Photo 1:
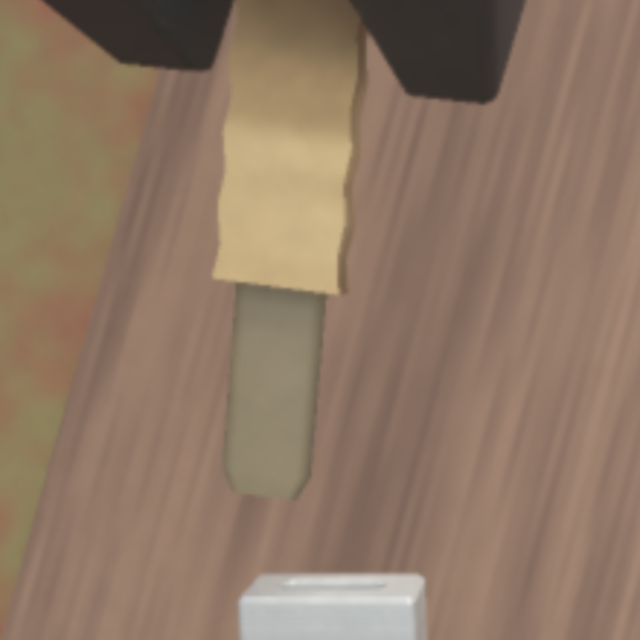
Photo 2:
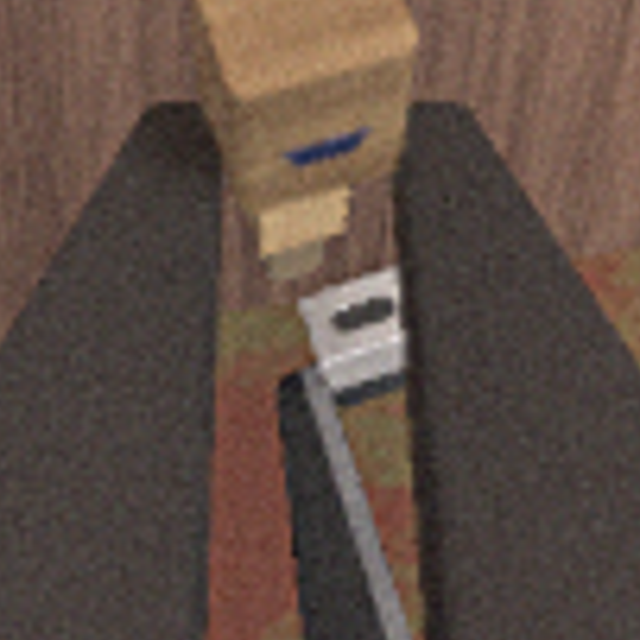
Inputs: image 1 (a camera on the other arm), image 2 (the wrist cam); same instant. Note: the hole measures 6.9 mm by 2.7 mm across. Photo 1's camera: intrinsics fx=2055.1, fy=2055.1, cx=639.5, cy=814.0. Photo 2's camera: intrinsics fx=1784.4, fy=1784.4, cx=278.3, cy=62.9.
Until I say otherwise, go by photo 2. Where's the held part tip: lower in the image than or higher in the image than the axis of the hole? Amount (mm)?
Higher, 3.4 mm

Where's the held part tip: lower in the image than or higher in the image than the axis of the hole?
Higher

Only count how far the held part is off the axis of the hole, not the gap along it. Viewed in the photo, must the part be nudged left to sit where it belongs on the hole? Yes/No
No

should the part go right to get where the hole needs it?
yes

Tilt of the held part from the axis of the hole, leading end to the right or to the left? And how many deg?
Left, 5 degrees

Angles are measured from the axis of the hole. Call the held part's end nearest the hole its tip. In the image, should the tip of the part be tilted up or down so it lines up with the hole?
up

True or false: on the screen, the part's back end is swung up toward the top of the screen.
True

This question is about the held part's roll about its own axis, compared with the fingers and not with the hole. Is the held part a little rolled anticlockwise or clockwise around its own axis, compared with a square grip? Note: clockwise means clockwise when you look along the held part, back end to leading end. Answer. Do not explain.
Anticlockwise
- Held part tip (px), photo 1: (264, 495)
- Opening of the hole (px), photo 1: (333, 585)
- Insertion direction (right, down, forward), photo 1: [0.00, 0.94, 0.33]
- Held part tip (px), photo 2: (294, 270)
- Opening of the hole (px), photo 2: (362, 313)
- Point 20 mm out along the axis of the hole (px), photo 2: (351, 266)
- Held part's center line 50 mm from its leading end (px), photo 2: (299, 32)
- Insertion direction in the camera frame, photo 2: [0.10, 0.35, 0.93]
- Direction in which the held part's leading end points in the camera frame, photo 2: [0.00, 0.46, 0.89]
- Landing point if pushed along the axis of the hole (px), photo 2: (298, 282)
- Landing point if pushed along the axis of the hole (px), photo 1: (268, 568)

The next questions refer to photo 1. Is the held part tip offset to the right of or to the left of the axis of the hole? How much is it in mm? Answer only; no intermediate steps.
Left, 4.2 mm

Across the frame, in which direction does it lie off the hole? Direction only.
left
